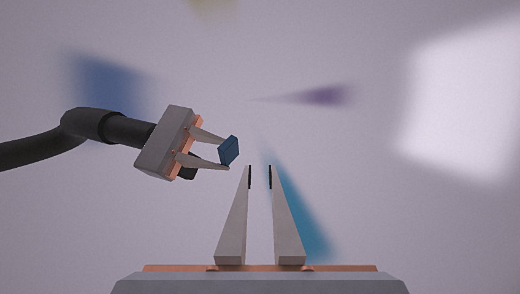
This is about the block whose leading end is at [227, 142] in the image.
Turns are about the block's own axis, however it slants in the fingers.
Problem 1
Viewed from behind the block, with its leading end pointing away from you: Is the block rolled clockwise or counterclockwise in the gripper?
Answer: Counterclockwise
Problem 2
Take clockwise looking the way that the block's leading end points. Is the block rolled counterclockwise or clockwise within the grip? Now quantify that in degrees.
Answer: 18° counterclockwise
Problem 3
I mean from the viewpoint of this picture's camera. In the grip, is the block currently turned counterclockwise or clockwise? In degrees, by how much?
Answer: 18° clockwise
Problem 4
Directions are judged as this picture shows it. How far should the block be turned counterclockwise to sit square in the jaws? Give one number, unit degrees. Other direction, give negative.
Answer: 18
